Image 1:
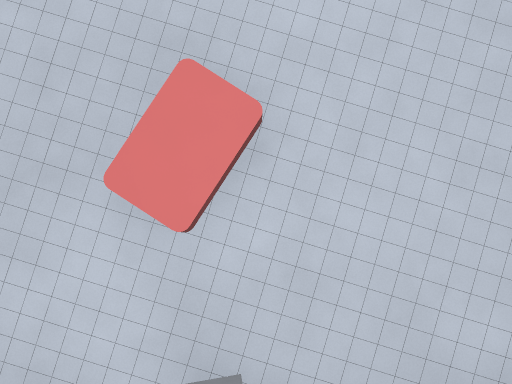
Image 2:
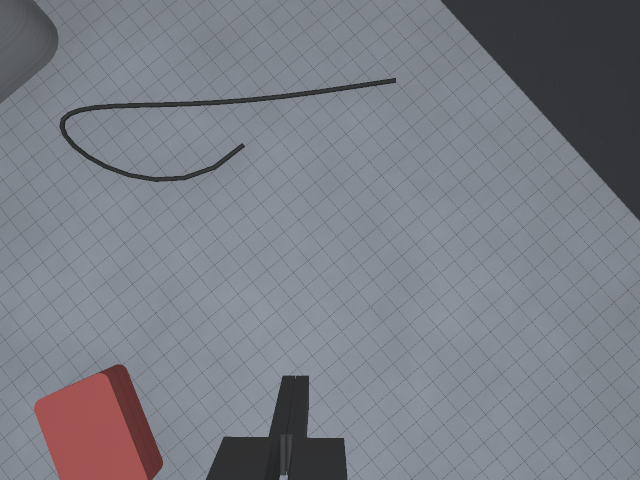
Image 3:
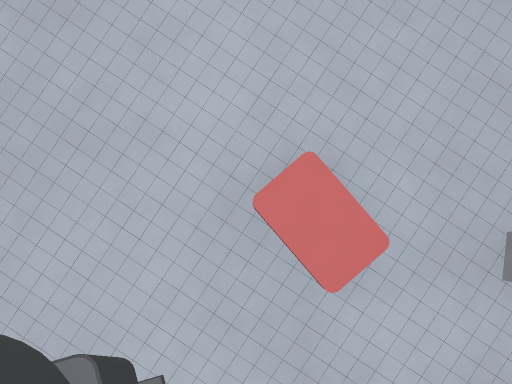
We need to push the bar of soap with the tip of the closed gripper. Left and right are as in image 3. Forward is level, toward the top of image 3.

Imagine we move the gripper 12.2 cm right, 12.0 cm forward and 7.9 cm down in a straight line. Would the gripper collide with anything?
No
